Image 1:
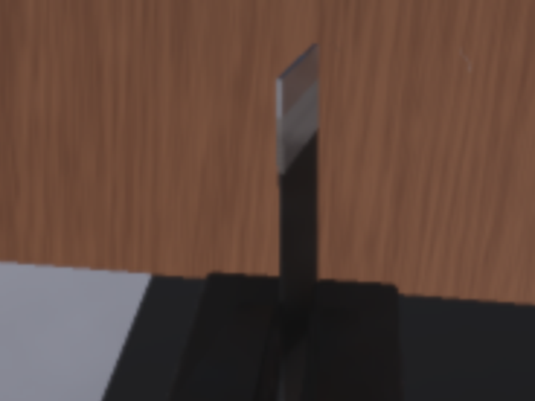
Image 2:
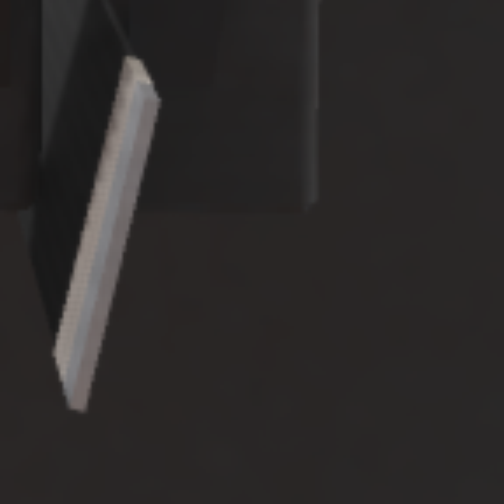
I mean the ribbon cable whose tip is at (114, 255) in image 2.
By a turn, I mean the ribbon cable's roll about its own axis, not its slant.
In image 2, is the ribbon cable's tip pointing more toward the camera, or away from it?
toward

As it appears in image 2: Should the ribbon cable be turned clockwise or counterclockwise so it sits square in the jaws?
counterclockwise

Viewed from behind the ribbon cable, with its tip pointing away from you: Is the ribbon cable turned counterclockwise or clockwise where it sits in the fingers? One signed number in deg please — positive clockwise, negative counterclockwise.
-13
